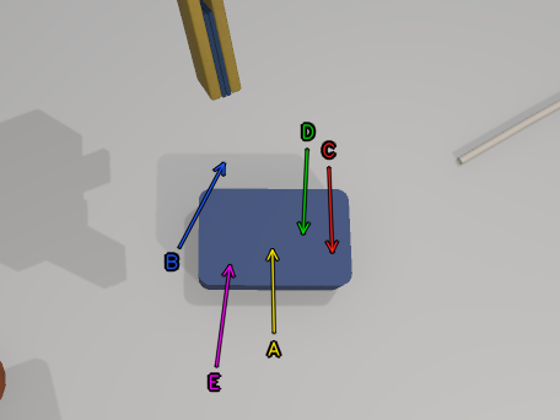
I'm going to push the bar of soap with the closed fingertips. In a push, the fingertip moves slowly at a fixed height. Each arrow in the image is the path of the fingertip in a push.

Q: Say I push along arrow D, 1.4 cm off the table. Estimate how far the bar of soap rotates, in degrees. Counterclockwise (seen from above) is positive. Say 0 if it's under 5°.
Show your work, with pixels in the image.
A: The push goes from [307, 149] to [303, 233].
In the image, it goes mostly down.
The center of mass is at [272, 240].
The push's line passes right of the center of mass.
Pushing down, right of the center of mass, turns it clockwise.
Answer: -25
